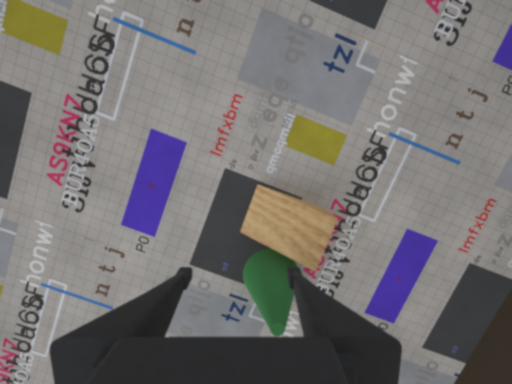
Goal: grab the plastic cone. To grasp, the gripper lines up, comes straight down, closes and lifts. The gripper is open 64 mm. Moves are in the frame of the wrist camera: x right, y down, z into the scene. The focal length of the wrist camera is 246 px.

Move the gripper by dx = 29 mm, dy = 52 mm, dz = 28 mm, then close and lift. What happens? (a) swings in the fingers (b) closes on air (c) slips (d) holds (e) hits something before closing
d

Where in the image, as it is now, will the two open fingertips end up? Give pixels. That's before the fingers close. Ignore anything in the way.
(238, 327) and (319, 326)

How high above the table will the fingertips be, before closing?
81 mm

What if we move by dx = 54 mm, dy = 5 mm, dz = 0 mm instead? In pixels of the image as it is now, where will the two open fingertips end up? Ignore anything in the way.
(271, 279) and (365, 279)

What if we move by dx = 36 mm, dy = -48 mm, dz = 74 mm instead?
(248, 198) and (313, 198)

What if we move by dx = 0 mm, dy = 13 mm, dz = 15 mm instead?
(197, 283) and (284, 282)

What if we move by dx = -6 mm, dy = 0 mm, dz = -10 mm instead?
(178, 277) and (279, 277)
